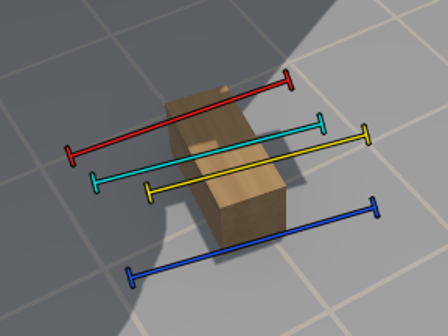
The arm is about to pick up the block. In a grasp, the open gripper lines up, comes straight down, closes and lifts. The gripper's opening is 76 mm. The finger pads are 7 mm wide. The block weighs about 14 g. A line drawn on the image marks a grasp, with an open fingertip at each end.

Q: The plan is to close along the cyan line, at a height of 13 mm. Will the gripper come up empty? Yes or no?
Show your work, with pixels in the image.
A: Open fingertips: (94, 183) and (321, 123)
Way in: clear.
The fingers overlap it by 10 mm from their tips.
Width at the pads: 20 mm
Once gripped, the pads press on it head-on.
Weight: about 14 g
Center of mass: (224, 167), 6 mm horizontally from the middle of where it's gripped
The pads can hold that.
Answer: No
